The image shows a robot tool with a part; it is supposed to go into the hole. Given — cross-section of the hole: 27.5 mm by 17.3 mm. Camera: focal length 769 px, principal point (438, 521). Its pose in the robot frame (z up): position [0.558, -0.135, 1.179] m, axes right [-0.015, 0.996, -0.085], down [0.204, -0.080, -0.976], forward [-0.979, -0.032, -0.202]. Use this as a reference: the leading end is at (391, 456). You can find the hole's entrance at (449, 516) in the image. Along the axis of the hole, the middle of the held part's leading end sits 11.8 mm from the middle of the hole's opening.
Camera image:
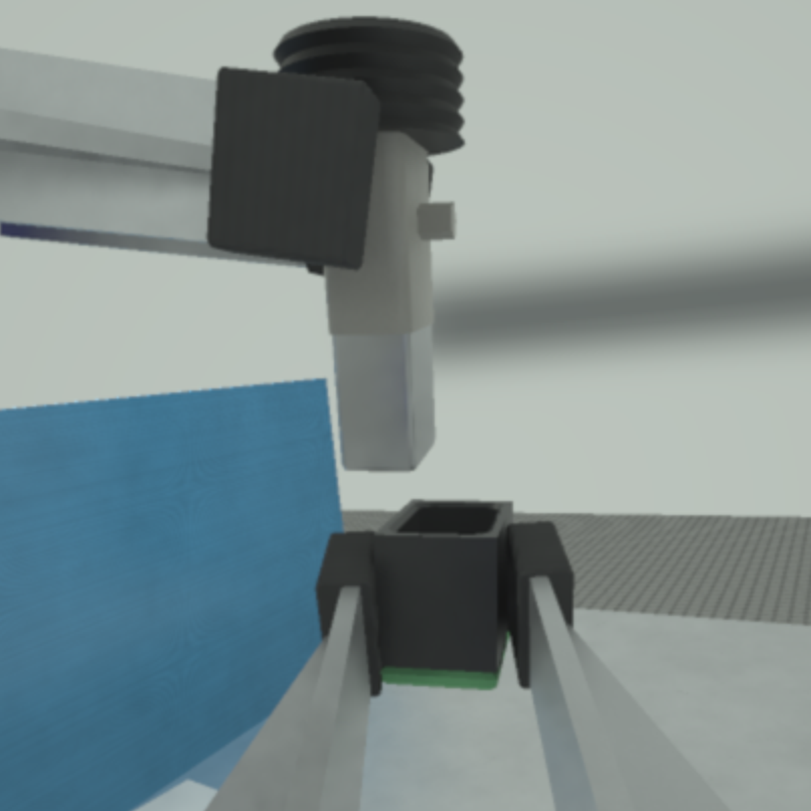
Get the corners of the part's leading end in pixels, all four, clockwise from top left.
(342, 471), (372, 443), (434, 443), (413, 471)
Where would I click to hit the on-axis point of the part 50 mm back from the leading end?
(376, 176)
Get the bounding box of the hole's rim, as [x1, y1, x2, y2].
[389, 501, 500, 534]
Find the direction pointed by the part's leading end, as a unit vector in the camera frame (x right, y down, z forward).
[0.03, 0.95, 0.31]
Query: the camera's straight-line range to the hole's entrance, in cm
15.1 cm
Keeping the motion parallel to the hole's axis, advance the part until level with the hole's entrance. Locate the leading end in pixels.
(393, 515)
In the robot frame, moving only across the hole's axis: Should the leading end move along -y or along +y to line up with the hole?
+y
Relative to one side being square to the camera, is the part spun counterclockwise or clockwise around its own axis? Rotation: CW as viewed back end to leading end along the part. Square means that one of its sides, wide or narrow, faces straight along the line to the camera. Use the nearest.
Clockwise
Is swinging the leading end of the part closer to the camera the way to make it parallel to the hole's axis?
Yes
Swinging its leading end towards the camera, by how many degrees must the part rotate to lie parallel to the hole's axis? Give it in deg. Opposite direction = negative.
5
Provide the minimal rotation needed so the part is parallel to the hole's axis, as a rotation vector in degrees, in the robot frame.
[-1, -5, 0]
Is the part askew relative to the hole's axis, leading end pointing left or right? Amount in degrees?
Right, 1 degree
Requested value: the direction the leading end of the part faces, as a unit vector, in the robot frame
[-0.11, -0.05, -0.99]
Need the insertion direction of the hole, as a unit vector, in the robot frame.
[-0.02, -0.07, -1.00]
